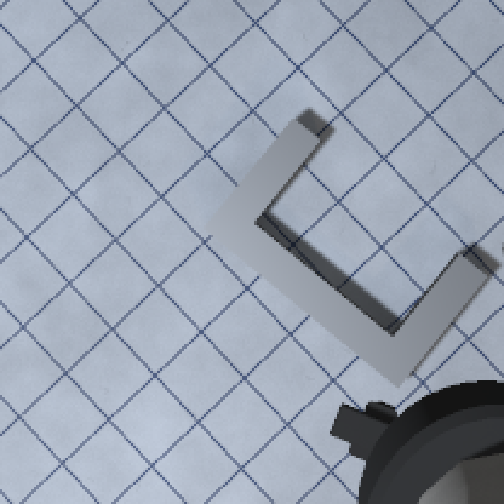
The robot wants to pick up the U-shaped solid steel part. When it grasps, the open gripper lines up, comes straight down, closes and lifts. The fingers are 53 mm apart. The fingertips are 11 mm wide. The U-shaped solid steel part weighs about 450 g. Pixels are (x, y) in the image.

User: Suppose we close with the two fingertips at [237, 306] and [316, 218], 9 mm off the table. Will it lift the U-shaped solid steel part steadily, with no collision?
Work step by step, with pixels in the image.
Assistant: Way in: clear.
The fingers overlap it by 9 mm from their tips.
Width at the pads: 15 mm
Once gripped, the pads press on it head-on.
Weight: about 450 g
Center of mass: [332, 267], 25 mm horizontally from the middle of where it's gripped
The pads can hold that.
Answer: Yes
